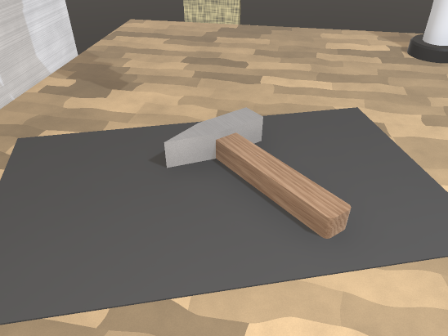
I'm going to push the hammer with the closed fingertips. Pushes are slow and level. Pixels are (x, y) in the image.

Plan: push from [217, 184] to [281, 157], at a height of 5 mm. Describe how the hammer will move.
It slides, and turns counterclockwise by about 50° (seen from above).
